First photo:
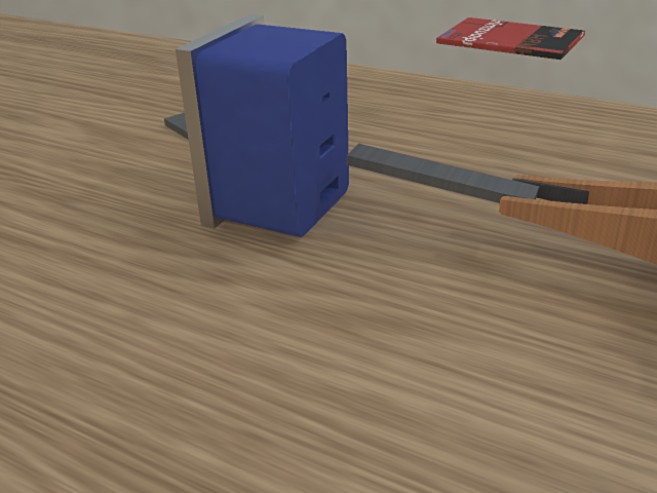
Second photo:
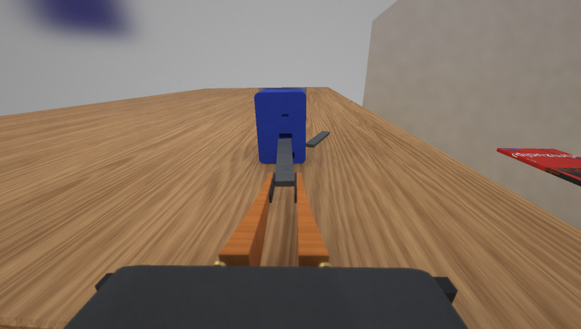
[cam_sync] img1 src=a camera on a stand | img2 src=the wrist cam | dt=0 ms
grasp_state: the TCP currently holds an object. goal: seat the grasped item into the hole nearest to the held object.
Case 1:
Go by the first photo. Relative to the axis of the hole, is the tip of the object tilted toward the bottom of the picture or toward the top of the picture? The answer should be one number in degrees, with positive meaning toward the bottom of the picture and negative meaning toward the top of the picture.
-4
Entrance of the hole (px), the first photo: [327, 146]
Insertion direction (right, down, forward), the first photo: [-0.90, -0.21, 0.39]
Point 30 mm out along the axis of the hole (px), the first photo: [390, 156]
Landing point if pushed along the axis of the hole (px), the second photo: [285, 137]
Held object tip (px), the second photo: [284, 140]
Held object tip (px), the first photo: [352, 154]
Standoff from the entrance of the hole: 12 mm
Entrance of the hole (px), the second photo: [285, 136]
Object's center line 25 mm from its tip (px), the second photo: [284, 150]
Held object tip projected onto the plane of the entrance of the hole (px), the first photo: [327, 149]
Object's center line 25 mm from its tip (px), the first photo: [406, 167]
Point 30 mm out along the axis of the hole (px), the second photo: [284, 144]

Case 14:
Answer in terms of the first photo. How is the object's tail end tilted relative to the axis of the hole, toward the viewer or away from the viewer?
Away

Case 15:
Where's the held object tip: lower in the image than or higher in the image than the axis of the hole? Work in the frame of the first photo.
Lower

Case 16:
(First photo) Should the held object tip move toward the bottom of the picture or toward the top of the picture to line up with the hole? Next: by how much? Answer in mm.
2 mm up
